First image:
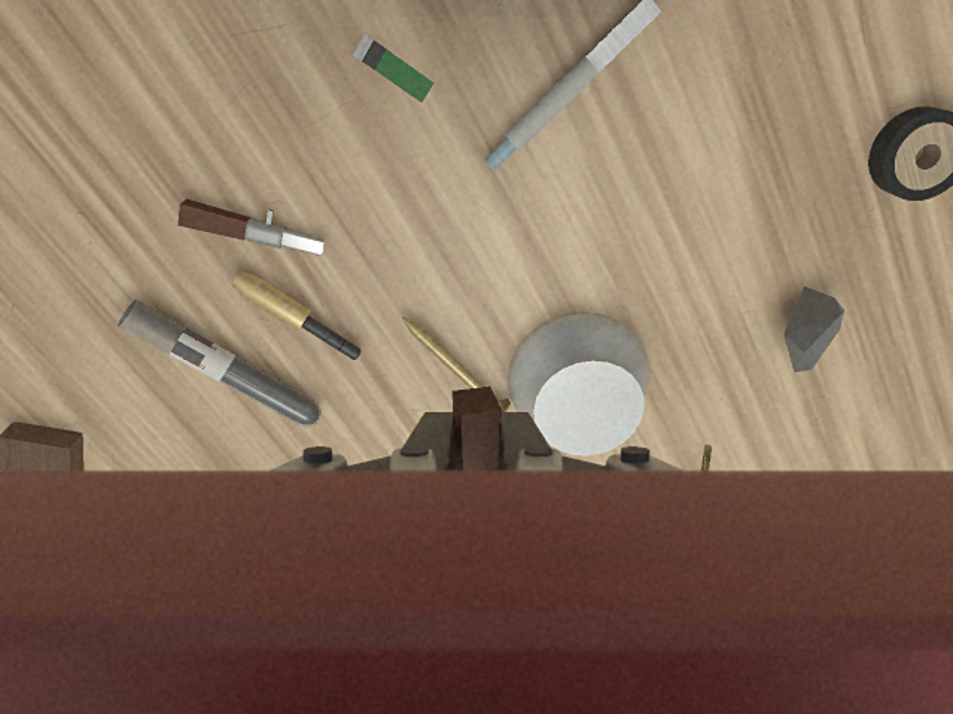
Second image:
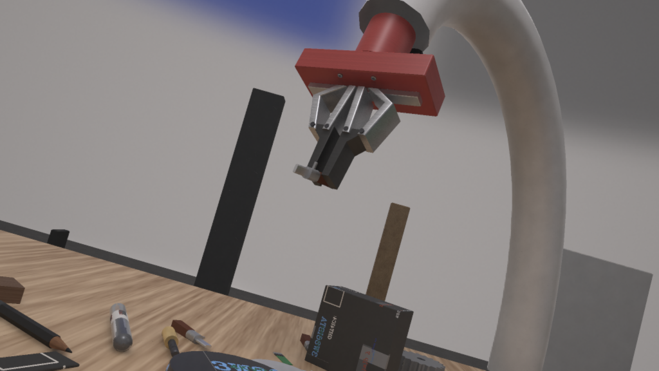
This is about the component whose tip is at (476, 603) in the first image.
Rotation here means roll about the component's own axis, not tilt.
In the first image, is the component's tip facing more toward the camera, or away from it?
away

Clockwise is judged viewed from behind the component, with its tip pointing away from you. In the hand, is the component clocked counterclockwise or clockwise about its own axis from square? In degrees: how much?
13.2 degrees counterclockwise
